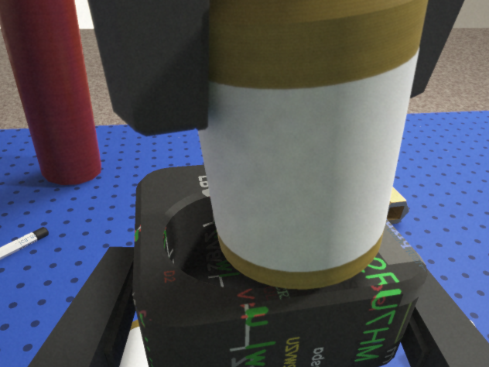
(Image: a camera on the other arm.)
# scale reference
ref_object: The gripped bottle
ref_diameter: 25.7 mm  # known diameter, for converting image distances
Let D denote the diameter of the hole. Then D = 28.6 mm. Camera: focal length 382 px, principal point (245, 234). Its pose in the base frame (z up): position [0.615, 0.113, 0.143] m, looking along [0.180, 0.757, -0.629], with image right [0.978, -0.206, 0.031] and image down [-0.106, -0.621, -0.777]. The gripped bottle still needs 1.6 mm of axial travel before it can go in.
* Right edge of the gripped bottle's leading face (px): (365, 236)
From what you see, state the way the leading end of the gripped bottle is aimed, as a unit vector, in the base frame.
[0.13, 0.01, -0.99]
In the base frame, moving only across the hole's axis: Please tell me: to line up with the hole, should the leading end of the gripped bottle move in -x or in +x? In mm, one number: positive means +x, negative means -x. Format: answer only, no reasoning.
-8
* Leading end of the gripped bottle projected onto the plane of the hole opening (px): (296, 244)
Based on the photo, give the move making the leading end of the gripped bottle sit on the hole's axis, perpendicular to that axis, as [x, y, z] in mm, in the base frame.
[-7.6, 6.6, -0.4]
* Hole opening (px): (244, 227)
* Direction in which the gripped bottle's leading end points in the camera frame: [0.09, 0.75, 0.66]
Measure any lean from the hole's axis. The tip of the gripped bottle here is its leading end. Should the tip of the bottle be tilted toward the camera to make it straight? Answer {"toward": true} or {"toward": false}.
{"toward": true}
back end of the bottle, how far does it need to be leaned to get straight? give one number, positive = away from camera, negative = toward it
+5°
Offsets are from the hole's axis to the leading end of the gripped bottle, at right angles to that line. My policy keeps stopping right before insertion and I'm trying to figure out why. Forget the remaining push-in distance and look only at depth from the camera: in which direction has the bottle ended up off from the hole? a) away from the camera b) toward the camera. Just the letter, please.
b
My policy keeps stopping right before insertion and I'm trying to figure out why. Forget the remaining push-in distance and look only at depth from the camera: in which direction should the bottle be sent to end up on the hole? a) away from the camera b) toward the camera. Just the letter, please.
a
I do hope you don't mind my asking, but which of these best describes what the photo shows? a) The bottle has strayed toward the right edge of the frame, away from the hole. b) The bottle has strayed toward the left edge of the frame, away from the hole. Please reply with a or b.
a
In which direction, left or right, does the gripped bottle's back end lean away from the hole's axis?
Left
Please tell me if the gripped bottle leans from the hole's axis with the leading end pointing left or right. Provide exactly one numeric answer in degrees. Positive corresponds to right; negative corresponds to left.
6
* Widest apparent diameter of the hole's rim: 163 px
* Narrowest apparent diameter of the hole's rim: 95 px
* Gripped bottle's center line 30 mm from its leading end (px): (297, 38)
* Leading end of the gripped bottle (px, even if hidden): (297, 237)
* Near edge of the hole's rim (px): (235, 283)
